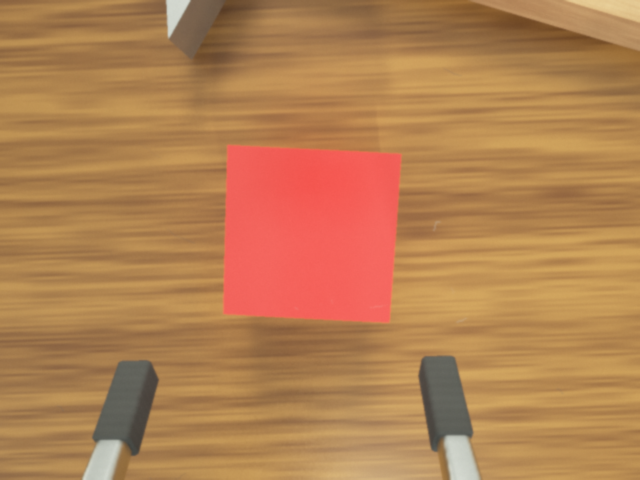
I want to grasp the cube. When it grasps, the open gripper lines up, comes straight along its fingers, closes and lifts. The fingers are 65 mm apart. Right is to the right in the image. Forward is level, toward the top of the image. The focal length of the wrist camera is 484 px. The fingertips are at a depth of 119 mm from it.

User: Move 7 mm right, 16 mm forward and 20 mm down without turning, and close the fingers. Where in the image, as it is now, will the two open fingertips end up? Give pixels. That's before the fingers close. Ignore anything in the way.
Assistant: [201, 286] and [431, 282]

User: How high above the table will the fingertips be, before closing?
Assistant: 39 mm

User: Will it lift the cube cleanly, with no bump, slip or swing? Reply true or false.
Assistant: true

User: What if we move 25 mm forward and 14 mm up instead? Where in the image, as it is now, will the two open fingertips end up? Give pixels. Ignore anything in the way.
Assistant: [127, 280] and [435, 275]

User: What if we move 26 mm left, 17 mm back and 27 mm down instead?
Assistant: [103, 387] and [315, 384]

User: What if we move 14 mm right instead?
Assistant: [212, 370] and [476, 366]
